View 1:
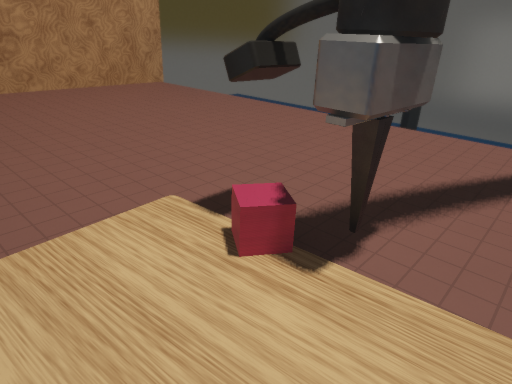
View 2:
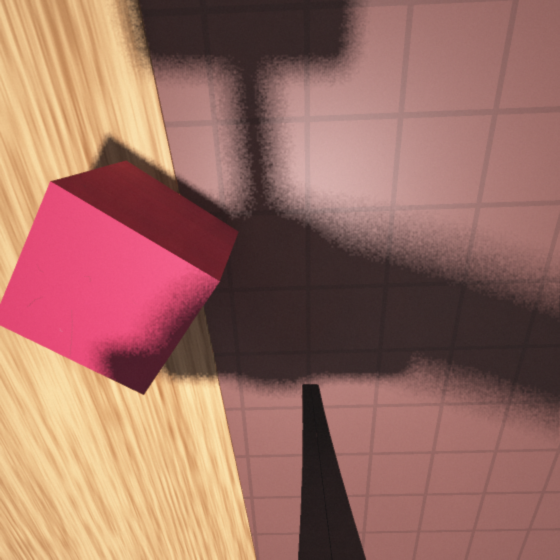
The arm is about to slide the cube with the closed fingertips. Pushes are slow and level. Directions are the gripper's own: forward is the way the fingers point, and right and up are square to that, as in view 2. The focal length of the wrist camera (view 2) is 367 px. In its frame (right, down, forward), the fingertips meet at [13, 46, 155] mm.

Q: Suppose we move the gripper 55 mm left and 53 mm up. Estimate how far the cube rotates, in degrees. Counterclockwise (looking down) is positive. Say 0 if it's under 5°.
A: 0

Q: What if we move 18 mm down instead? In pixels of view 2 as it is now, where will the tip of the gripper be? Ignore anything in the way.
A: [308, 421]

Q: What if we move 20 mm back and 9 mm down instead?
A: [312, 440]

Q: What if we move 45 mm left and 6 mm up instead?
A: [201, 376]

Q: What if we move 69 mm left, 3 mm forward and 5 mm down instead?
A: [150, 391]
